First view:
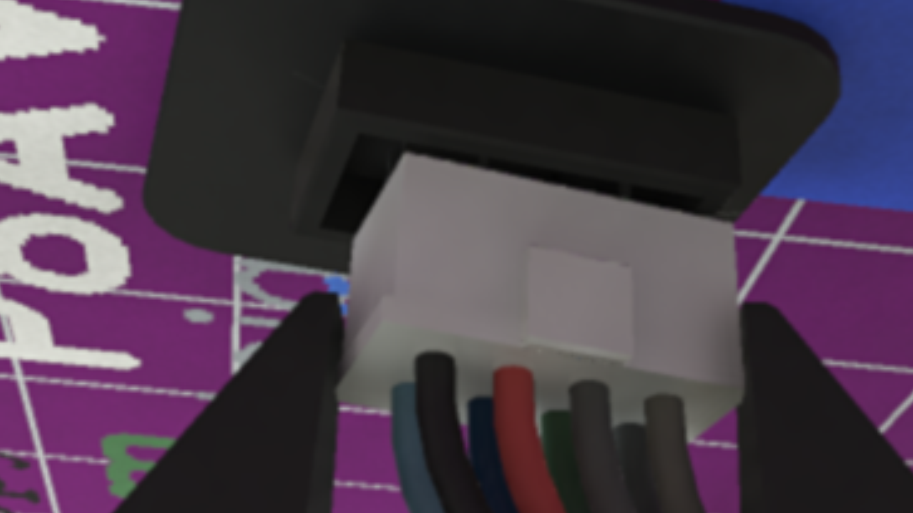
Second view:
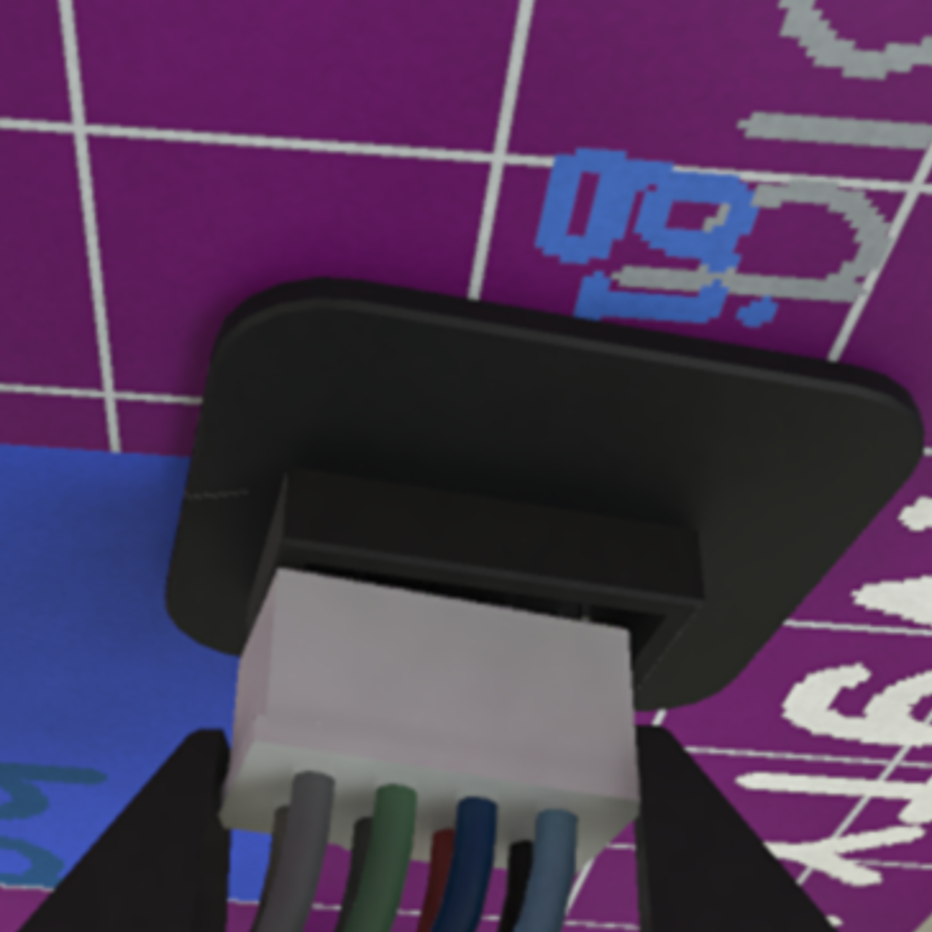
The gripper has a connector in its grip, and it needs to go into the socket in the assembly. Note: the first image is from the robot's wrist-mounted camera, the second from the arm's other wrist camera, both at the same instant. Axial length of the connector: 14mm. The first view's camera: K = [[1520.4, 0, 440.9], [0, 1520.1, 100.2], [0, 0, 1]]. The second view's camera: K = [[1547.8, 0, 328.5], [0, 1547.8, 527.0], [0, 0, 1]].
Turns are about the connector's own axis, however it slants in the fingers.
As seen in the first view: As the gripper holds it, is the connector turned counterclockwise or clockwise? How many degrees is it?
Clockwise, 20.7 deg
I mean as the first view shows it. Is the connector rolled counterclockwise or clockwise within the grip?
Clockwise
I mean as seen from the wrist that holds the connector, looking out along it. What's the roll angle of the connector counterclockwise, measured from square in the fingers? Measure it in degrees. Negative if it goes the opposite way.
-20.7
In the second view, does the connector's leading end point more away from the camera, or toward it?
Away
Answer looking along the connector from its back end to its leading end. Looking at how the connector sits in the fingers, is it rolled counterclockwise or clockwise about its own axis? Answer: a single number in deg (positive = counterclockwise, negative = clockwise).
-20.7
